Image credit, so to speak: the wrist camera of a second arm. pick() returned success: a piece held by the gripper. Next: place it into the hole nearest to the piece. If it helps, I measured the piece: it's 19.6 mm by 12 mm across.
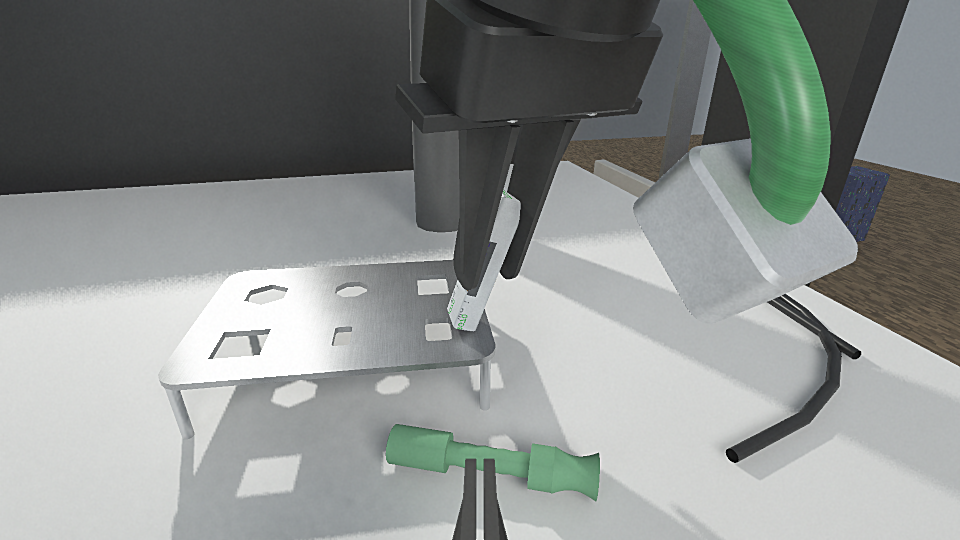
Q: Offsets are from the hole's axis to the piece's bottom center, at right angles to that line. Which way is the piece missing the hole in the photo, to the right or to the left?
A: It's missing it to the right.
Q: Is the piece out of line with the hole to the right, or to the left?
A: right
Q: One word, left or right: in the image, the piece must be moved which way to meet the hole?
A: left
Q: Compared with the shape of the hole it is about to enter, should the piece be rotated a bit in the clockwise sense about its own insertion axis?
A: Yes
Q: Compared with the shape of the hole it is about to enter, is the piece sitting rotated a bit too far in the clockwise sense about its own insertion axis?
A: No
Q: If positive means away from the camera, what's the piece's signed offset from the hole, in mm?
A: +4.0 mm
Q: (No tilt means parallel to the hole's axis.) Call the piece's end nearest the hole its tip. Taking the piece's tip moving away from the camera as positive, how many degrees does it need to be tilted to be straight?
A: 2°
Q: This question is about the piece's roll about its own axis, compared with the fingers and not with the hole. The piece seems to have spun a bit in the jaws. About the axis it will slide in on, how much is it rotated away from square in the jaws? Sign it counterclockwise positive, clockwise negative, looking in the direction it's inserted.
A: -17°
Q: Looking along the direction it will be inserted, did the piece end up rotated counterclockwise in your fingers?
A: No
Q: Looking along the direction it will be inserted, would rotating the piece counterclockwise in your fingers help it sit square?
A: Yes
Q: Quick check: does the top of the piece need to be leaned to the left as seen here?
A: Yes.
